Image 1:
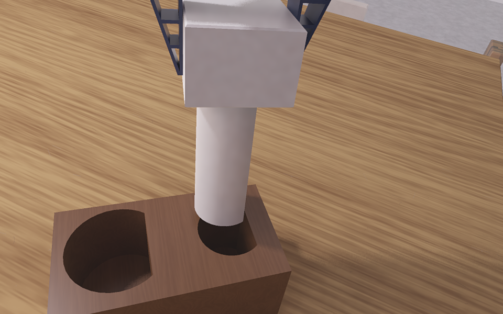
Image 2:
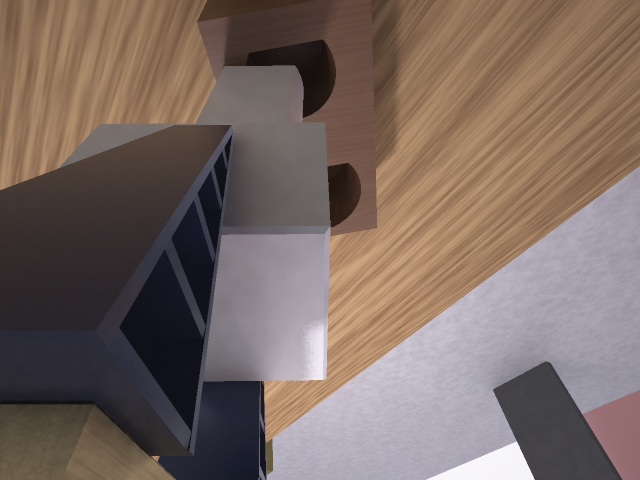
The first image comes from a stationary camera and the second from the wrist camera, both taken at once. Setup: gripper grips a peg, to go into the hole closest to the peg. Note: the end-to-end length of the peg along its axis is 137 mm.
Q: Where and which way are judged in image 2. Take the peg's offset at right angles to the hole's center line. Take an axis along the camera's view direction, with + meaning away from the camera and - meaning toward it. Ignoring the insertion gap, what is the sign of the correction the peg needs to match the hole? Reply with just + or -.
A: -
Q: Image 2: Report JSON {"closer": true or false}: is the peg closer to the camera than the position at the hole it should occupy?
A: {"closer": false}
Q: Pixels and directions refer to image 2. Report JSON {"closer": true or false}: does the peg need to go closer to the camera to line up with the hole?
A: {"closer": true}
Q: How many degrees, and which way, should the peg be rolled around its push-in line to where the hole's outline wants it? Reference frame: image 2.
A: 8° counterclockwise.
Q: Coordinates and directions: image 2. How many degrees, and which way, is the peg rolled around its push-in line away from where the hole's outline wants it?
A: 8° clockwise.
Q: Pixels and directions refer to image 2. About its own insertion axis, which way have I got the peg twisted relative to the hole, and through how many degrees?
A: Clockwise, through 8 degrees.
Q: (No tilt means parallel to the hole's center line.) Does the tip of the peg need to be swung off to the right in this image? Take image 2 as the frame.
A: No.
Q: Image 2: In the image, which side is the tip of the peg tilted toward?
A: Right
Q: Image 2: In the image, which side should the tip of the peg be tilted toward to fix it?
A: Left
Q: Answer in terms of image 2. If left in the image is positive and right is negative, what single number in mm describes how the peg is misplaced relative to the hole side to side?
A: +15 mm
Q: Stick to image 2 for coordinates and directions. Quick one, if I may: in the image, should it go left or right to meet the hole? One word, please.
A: right
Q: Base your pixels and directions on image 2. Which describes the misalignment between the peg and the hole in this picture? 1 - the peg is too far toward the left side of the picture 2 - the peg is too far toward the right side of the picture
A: 1
